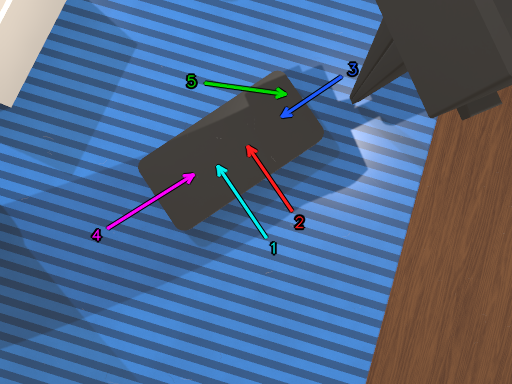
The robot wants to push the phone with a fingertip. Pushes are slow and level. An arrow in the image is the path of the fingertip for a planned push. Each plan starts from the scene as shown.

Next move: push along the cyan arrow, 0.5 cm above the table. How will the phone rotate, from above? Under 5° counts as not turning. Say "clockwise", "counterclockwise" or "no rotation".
clockwise

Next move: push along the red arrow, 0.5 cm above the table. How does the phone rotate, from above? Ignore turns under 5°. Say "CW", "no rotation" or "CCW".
CCW
